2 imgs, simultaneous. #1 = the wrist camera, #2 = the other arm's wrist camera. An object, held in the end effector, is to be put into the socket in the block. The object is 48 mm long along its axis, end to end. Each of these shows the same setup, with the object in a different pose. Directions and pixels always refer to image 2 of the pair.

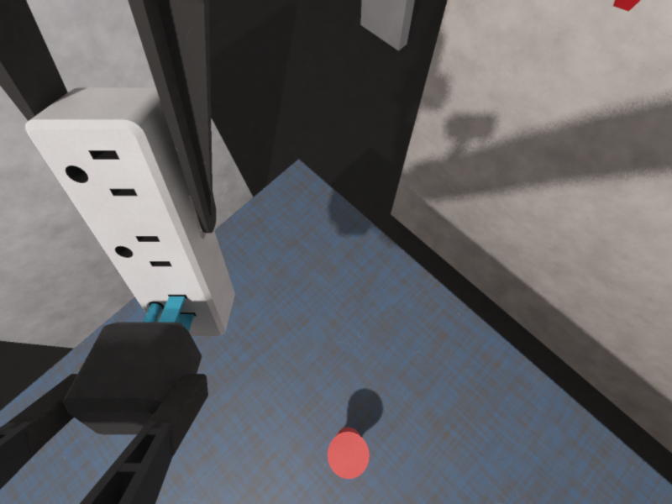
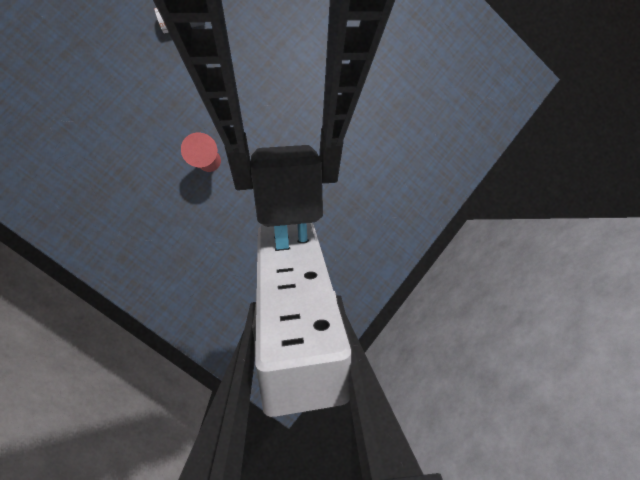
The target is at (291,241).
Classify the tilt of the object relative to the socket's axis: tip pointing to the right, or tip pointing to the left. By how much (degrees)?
0 degrees
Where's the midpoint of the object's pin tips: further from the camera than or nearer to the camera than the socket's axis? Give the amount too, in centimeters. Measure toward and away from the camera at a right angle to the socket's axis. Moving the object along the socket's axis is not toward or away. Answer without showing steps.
0.00 cm
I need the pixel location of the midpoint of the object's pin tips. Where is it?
(291,241)

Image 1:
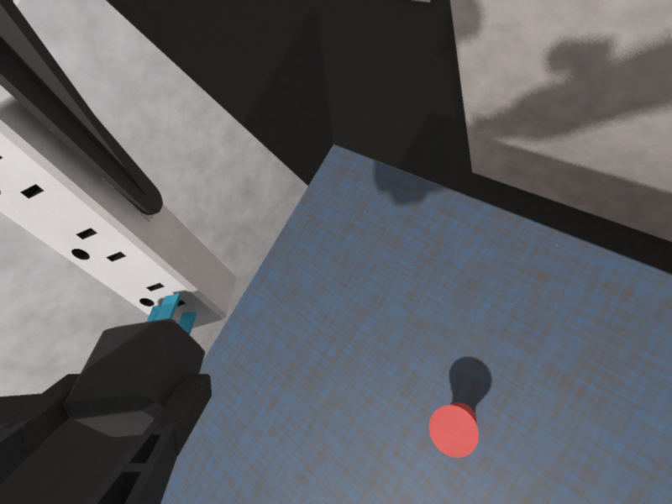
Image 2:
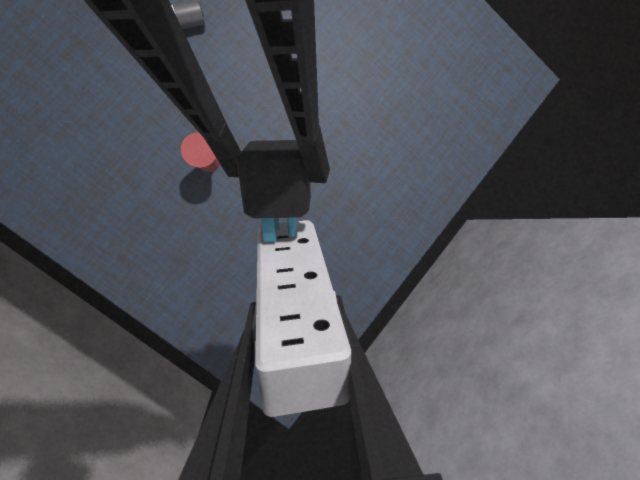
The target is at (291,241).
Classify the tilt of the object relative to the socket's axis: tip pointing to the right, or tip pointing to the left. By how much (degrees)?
0 degrees
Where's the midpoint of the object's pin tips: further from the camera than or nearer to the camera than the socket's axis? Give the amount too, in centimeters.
Further, 0.40 cm
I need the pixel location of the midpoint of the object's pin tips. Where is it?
(281,235)

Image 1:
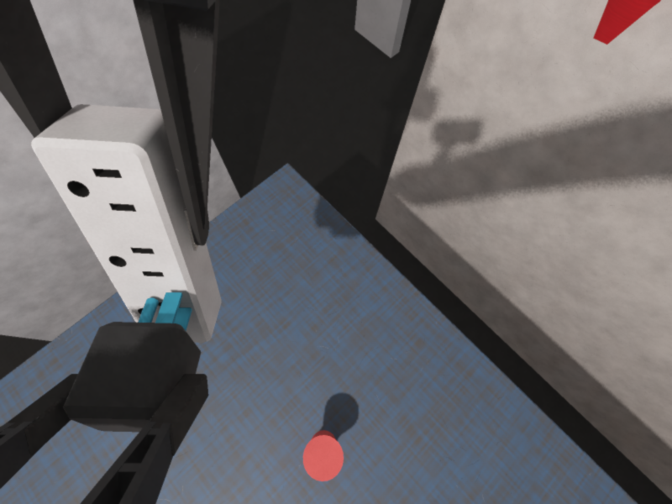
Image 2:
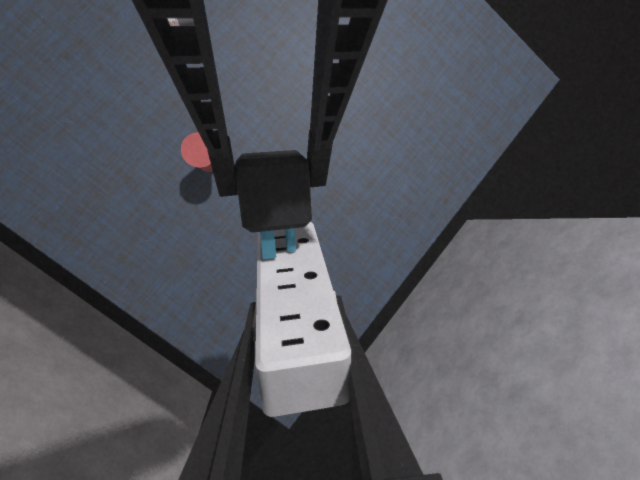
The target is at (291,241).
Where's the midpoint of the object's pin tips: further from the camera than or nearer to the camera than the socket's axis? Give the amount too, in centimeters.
Nearer, 1.10 cm
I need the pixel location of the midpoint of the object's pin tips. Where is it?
(279,251)

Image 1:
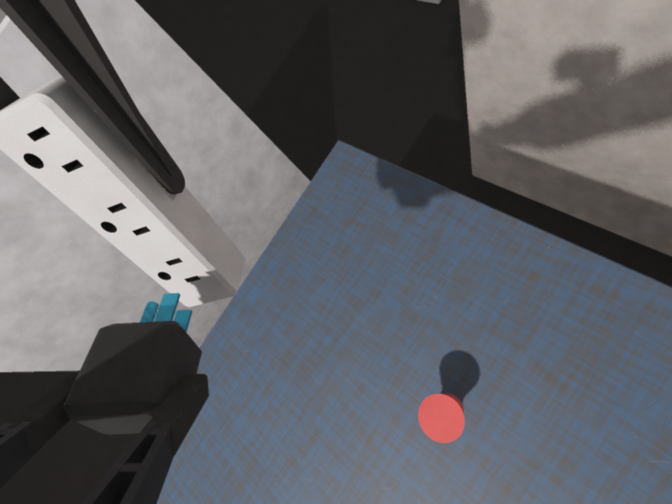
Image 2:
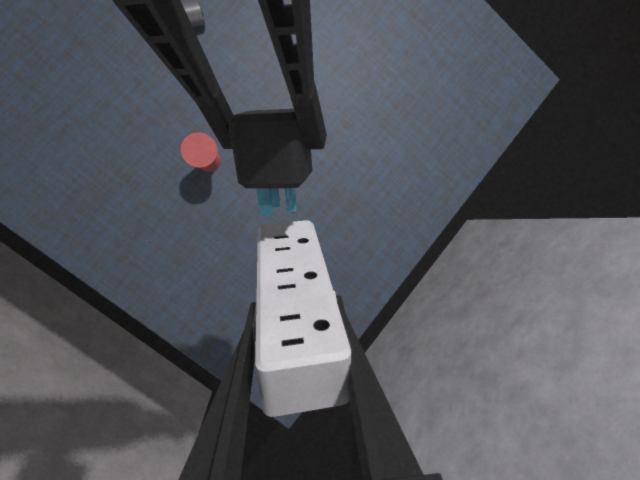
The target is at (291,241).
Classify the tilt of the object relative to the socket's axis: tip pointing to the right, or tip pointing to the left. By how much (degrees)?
Right, 1 degree
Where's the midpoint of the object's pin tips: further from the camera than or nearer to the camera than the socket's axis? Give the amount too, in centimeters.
Nearer, 0.06 cm
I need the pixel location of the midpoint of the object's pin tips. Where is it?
(280,211)

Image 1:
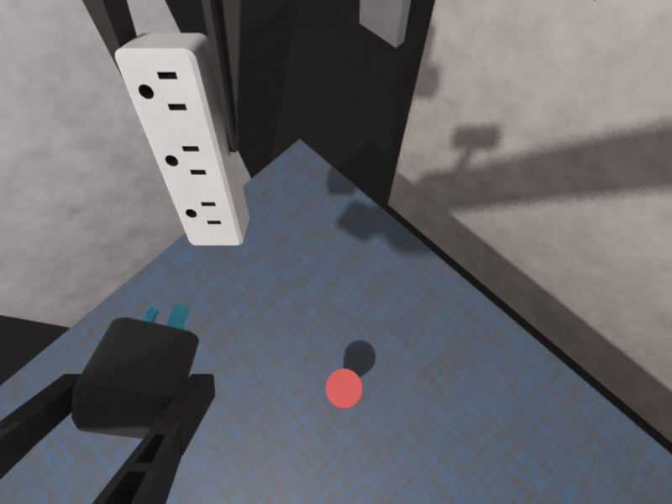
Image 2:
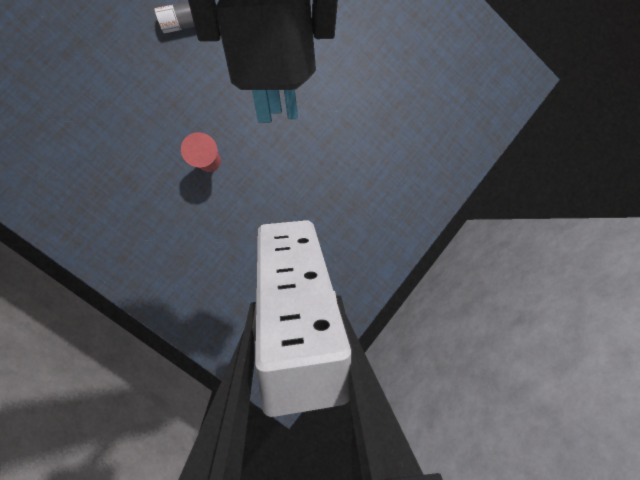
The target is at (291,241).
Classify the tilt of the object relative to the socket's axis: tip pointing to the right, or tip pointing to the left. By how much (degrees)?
Right, 4 degrees
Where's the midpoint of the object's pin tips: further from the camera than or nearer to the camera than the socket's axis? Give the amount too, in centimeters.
Further, 0.54 cm
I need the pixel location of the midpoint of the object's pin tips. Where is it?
(280,117)
